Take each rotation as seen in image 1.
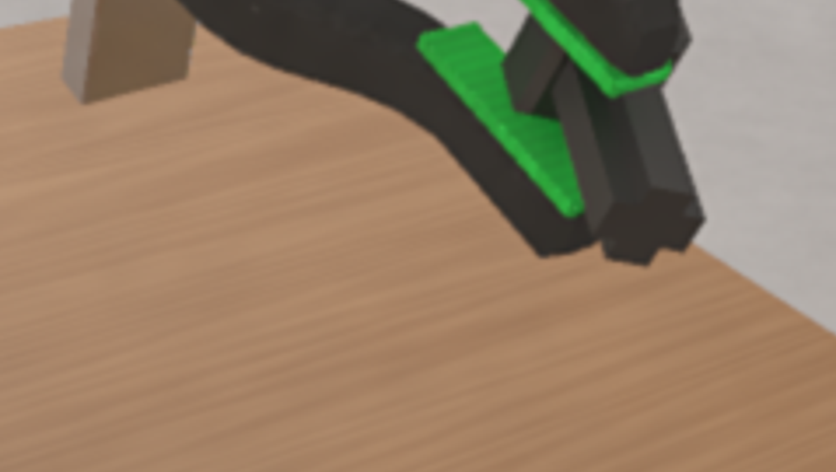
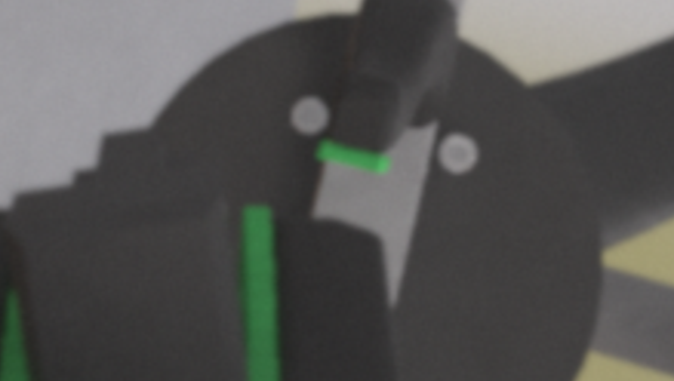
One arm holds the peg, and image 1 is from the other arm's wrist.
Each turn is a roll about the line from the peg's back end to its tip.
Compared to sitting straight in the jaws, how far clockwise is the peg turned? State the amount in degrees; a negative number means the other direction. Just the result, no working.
10.6
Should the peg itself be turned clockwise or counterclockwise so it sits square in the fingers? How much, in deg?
Counterclockwise, 10.6°
